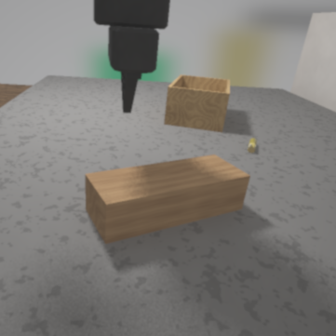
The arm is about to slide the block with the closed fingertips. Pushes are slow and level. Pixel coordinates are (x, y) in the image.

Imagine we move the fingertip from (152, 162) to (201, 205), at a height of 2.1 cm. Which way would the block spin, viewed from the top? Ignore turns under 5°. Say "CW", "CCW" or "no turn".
CW
